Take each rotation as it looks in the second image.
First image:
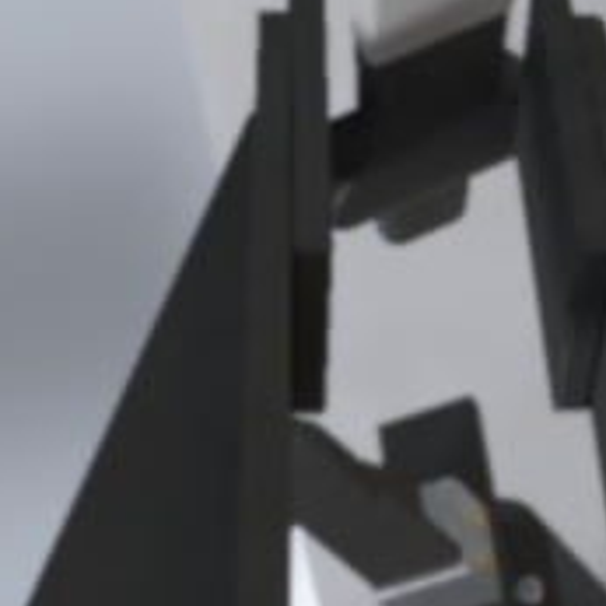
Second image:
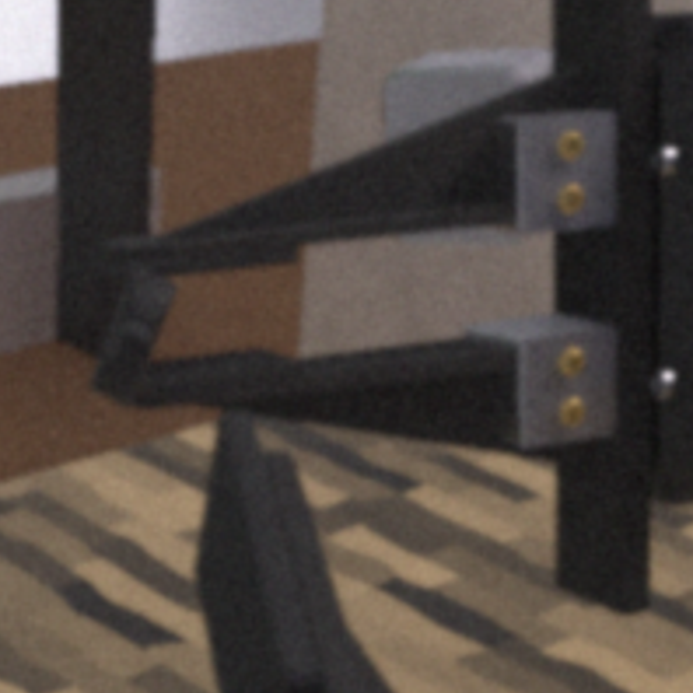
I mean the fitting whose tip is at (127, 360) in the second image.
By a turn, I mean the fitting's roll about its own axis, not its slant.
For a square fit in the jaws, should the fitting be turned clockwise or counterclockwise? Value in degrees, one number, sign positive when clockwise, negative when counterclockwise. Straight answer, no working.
-24
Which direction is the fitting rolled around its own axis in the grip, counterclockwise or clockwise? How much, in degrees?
24° clockwise
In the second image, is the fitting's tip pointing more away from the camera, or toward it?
toward
